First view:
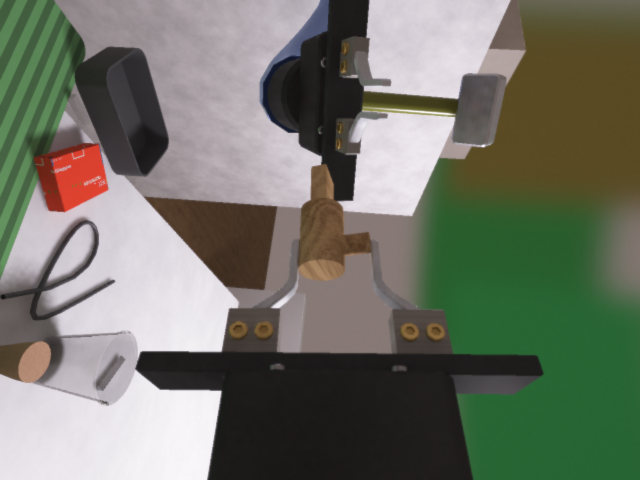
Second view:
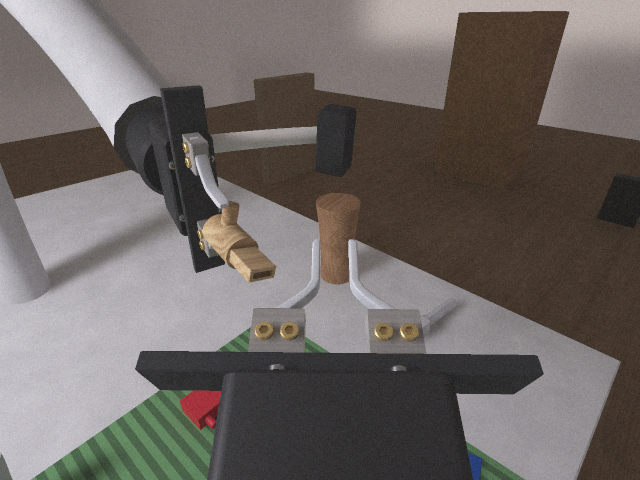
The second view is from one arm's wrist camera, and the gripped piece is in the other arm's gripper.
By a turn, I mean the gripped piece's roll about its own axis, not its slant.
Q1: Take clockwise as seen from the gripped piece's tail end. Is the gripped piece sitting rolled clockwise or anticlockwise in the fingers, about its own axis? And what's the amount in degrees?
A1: anticlockwise, 14°
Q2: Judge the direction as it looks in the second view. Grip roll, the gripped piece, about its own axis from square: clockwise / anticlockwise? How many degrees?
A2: clockwise, 14°
